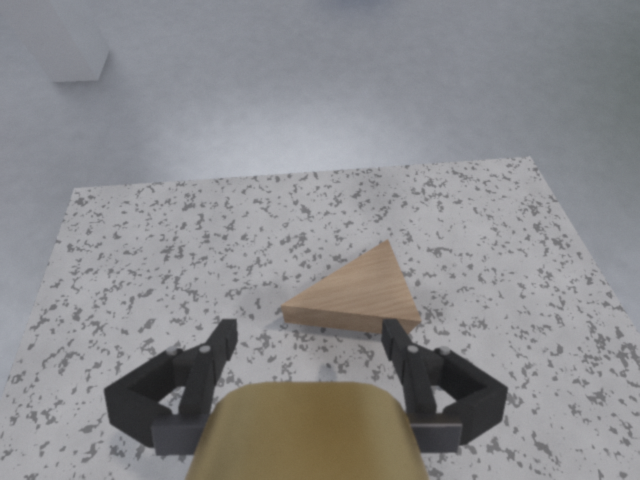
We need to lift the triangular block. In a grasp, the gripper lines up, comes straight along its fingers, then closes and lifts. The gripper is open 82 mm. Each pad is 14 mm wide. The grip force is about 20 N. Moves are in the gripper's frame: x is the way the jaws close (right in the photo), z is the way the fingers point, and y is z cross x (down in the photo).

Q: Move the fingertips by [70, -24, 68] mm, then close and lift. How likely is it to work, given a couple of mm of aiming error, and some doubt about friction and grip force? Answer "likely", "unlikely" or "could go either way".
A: unlikely

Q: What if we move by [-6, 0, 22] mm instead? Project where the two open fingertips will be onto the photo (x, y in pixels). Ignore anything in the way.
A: [236, 311] and [365, 311]

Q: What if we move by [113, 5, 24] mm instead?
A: [420, 317] and [543, 317]
